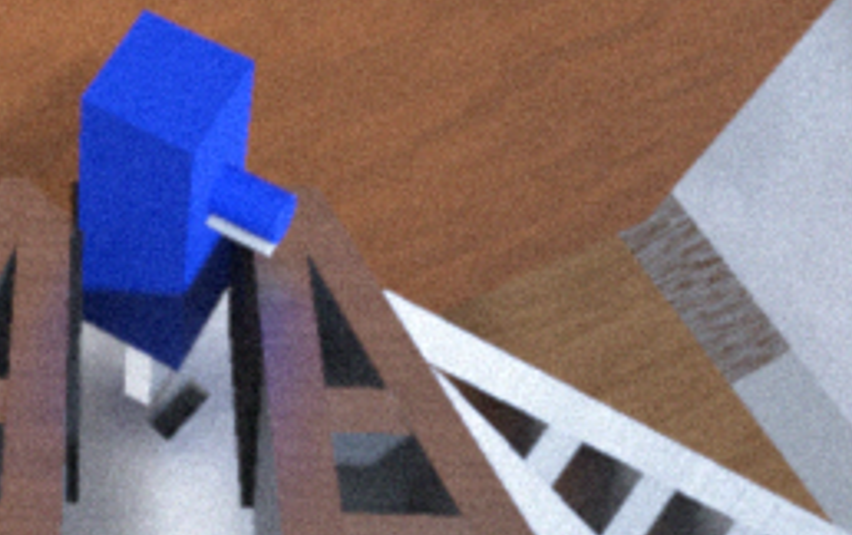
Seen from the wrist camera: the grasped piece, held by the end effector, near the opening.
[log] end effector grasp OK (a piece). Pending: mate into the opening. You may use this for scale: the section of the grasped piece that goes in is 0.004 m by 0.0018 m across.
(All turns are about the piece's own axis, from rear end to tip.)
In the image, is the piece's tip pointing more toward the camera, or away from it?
Away
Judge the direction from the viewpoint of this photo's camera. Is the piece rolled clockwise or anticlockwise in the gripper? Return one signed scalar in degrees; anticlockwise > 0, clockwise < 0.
-29
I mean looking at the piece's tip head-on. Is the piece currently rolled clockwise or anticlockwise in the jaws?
Anticlockwise
